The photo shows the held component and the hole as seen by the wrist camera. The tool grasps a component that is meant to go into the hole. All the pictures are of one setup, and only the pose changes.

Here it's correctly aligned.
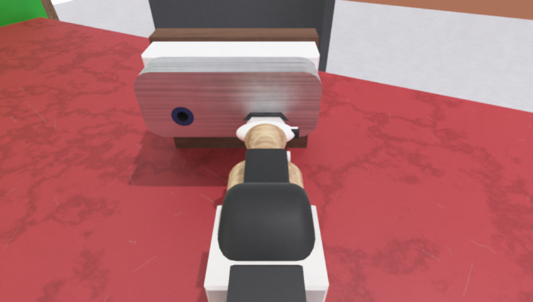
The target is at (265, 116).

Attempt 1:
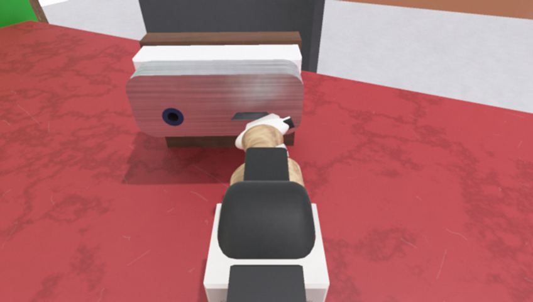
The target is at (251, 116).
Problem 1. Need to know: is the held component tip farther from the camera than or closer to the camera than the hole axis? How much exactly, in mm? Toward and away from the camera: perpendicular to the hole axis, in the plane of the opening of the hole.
closer, 4 mm
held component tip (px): (260, 120)

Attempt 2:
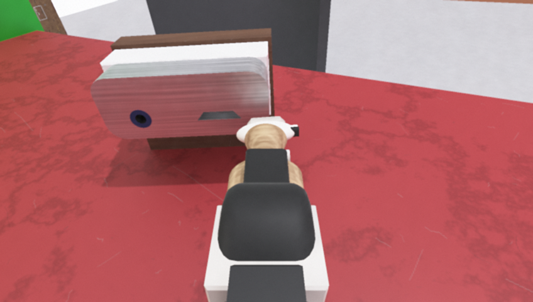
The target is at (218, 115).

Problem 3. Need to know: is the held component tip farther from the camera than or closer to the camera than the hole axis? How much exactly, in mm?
closer, 8 mm
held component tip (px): (265, 119)

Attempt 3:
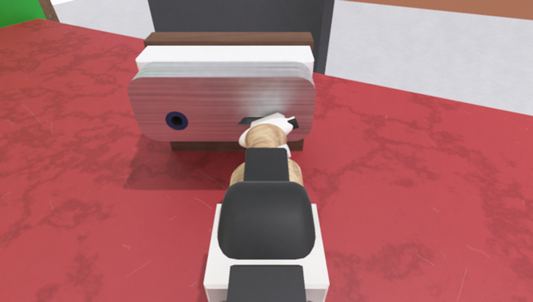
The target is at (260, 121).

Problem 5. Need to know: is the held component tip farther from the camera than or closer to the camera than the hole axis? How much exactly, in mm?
closer, 2 mm
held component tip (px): (265, 119)

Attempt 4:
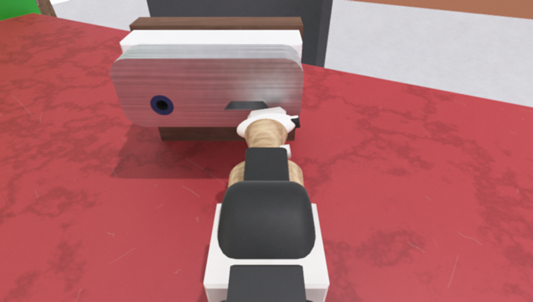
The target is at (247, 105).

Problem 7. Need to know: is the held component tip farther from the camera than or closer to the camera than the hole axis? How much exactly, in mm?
farther, 1 mm
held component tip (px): (266, 111)

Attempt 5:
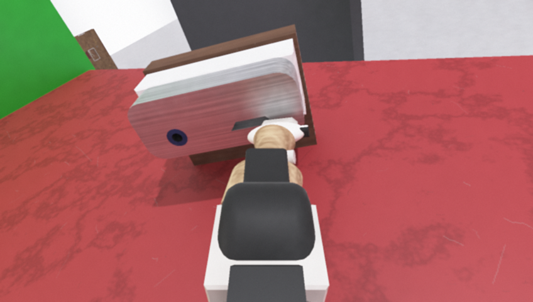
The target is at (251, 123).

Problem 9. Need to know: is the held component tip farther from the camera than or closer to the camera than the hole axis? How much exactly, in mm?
closer, 4 mm
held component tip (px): (278, 121)

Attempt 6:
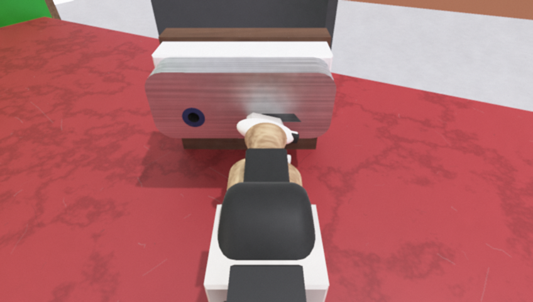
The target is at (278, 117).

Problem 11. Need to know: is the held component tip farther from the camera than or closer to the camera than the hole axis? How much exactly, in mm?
0 mm
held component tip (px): (266, 117)

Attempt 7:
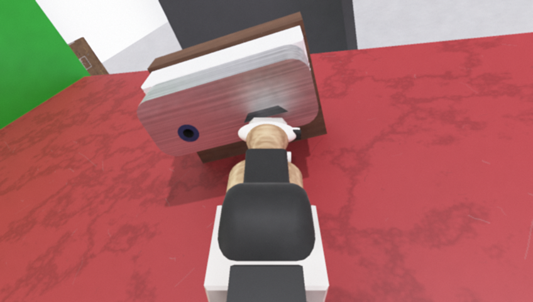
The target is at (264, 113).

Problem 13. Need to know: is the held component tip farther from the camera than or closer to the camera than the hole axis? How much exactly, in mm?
farther, 2 mm
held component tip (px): (268, 119)
